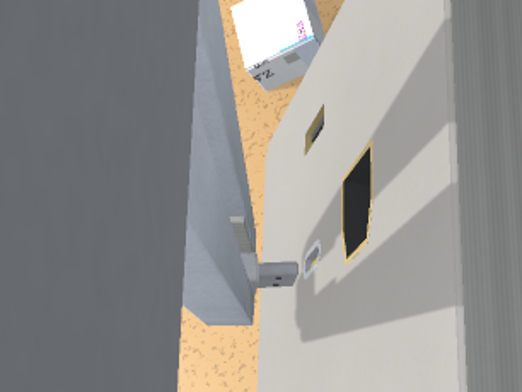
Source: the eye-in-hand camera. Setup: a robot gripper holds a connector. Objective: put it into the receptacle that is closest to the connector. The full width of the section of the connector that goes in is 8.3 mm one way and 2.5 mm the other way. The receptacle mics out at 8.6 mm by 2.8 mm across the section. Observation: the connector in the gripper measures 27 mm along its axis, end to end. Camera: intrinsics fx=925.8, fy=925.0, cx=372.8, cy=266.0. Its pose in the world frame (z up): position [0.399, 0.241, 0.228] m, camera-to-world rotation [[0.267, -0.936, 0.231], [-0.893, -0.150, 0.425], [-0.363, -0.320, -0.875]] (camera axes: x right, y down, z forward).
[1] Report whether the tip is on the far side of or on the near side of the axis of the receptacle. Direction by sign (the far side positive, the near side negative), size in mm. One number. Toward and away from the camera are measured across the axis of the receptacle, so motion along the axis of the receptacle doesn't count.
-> 4.0
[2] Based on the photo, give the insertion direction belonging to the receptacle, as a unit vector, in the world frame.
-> [0.22, -0.72, -0.66]
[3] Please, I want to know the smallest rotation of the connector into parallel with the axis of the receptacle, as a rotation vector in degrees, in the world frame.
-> [6, 7, -5]
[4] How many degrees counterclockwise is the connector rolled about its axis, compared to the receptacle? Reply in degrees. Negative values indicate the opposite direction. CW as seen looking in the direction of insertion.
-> -0.2
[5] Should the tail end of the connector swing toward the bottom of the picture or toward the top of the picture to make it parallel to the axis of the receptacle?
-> Up
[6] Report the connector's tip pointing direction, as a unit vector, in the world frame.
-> [0.36, -0.75, -0.55]
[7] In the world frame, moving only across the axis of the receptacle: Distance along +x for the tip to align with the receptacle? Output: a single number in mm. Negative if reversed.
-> 2.0
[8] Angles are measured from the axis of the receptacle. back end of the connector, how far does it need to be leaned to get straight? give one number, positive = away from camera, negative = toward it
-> -4.3°
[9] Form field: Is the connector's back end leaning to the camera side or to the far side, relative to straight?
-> The back end leans 4.3° to the far side.
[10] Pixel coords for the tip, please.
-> (295, 273)
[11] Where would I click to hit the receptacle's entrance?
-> (311, 259)
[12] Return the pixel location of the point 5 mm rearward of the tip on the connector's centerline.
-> (266, 275)
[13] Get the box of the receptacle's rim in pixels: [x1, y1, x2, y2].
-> [305, 246, 318, 272]
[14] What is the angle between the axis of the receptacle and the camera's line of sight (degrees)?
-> 75.3°
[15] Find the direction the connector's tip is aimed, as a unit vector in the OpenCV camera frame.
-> [0.97, -0.05, 0.24]
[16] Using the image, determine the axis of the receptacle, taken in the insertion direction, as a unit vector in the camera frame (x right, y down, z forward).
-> [0.94, 0.11, 0.32]
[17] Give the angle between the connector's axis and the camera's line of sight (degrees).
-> 80.7°
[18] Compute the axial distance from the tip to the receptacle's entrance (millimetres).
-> 1.6 mm
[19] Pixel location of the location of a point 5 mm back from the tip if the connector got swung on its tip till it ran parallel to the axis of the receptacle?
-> (267, 270)
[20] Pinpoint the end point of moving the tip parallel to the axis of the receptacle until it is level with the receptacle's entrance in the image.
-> (304, 274)
